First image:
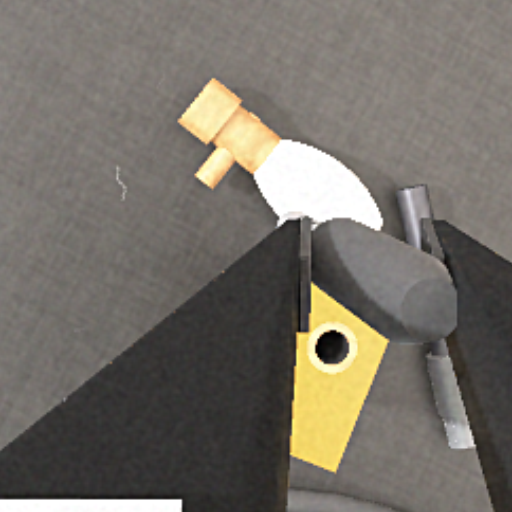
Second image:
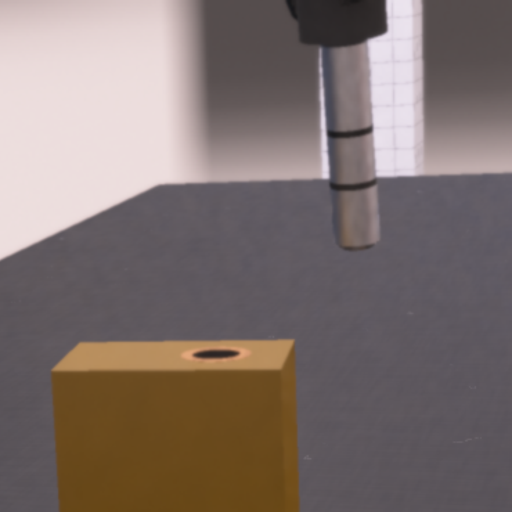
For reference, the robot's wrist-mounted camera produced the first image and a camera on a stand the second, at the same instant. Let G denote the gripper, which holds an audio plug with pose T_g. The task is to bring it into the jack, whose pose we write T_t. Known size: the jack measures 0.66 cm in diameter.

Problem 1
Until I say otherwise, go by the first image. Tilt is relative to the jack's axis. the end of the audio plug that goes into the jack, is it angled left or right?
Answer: left

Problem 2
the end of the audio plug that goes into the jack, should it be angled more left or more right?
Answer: right

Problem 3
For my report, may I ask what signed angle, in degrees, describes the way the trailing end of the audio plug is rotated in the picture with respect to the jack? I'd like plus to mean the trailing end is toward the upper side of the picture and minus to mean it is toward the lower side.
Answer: -5.0°

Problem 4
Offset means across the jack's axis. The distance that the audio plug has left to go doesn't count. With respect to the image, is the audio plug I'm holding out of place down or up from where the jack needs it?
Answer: up
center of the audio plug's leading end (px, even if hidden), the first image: (292, 227)
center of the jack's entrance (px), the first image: (332, 347)
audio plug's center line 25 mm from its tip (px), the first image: (331, 250)
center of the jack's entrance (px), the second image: (216, 354)
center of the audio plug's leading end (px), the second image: (357, 246)
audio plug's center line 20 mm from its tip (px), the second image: (348, 107)
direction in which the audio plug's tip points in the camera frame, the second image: [0.16, 0.93, 0.33]
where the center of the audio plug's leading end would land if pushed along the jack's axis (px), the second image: (358, 327)
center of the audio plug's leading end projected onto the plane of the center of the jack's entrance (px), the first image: (285, 223)

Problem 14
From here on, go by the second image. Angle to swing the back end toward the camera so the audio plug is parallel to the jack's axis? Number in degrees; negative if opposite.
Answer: -8.2

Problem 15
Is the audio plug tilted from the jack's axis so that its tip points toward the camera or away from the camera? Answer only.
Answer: away
